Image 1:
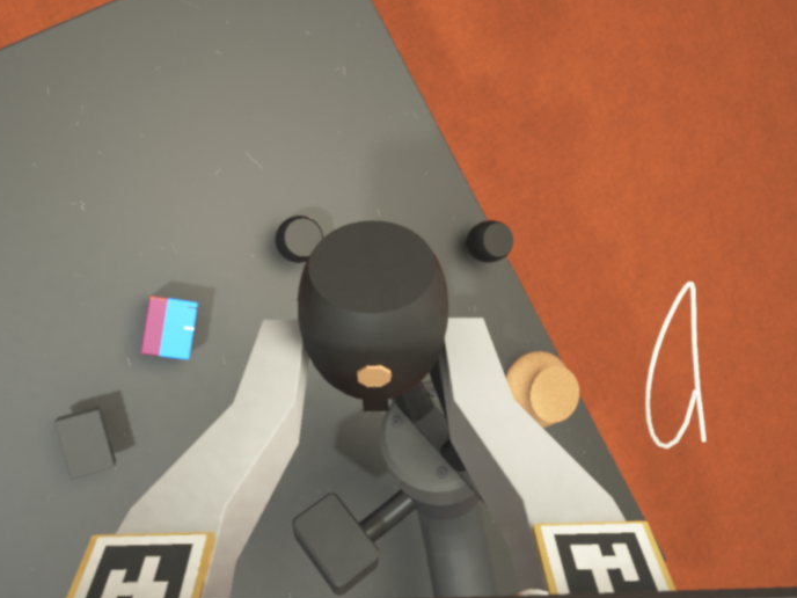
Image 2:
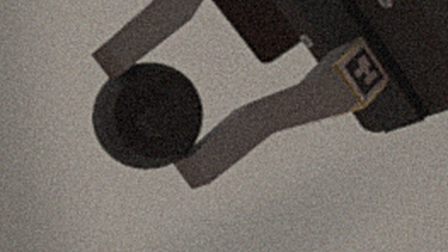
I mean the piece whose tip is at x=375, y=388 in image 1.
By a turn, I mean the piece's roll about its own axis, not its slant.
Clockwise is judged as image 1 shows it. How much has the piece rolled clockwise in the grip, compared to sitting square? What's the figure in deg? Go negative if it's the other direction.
0

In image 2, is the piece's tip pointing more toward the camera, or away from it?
toward
